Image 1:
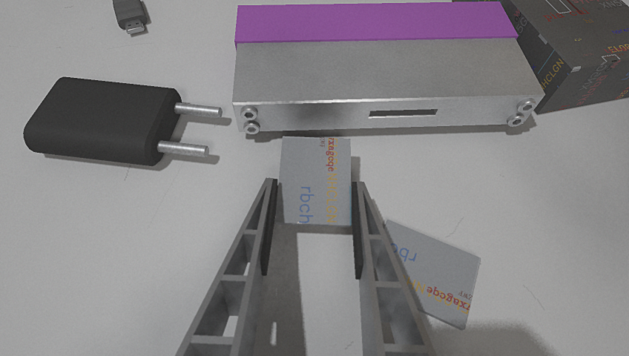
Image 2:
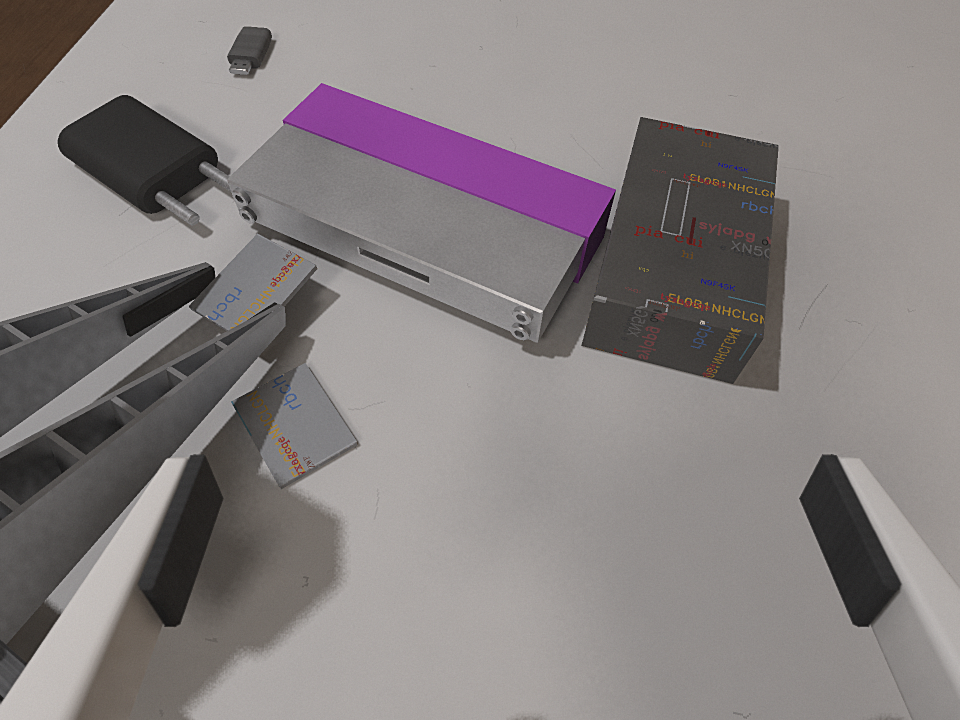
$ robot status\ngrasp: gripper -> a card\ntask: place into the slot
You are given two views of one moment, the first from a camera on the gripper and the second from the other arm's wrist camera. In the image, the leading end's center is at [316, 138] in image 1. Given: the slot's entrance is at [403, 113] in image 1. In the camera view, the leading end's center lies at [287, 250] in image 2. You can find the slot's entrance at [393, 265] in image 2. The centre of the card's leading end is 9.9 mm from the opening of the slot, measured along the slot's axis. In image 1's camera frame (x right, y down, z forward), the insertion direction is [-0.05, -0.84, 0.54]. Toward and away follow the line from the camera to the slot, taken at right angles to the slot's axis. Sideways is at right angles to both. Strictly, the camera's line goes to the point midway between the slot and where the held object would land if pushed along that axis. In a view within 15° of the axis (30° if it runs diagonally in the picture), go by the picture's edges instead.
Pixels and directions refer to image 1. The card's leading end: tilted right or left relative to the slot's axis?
Right
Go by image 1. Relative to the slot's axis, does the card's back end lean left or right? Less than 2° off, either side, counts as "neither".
Left
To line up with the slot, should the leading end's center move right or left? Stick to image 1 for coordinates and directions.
Right
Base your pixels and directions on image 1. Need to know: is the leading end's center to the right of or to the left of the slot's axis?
Left
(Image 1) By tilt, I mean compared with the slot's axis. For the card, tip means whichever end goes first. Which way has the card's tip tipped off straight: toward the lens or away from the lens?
Toward the lens, by 5°.
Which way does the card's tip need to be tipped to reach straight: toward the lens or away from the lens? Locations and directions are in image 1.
Away from the lens, by 5°.
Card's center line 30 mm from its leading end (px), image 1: [313, 219]
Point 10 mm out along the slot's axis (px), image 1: [408, 134]
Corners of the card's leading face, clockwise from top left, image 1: [282, 135], [350, 138], [349, 141], [282, 139]
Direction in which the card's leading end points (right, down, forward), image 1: [0.04, -0.89, 0.45]
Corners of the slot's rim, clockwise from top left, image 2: [358, 247], [428, 277], [428, 284], [359, 254]
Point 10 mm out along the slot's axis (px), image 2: [376, 288]
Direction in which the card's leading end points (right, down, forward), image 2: [0.53, -0.76, 0.37]
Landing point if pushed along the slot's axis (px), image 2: [305, 230]
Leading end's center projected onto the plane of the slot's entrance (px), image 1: [314, 117]
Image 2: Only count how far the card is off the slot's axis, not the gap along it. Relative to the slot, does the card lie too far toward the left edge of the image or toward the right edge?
It lies too far toward the left edge.
